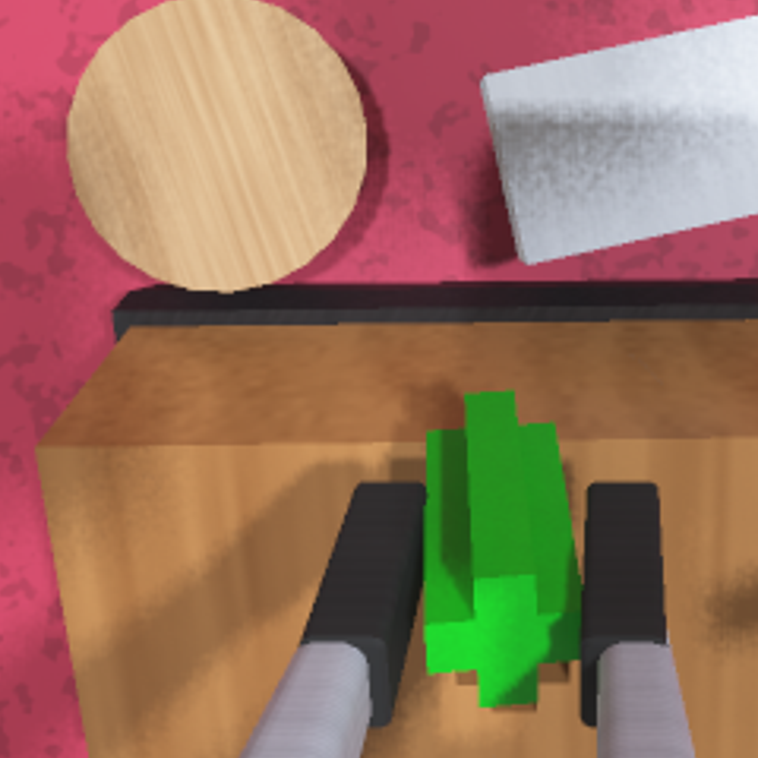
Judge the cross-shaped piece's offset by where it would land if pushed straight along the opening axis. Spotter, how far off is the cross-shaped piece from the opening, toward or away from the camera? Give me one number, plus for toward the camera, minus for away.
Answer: +36 mm
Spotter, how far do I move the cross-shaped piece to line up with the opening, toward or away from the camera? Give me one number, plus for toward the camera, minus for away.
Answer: -36 mm
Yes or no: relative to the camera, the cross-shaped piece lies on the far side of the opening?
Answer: No
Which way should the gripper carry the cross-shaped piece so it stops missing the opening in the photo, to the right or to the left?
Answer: It should carry it to the right.
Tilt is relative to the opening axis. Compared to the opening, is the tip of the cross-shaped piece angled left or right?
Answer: Left.
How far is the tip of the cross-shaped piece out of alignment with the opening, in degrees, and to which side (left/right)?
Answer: 6 degrees, left
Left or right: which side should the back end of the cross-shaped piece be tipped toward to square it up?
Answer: Left
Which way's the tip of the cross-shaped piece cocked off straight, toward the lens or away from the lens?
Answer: Toward
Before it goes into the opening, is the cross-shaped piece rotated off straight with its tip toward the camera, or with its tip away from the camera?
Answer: It's rotated with its tip toward the camera.
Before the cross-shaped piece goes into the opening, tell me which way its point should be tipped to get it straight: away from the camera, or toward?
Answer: Away
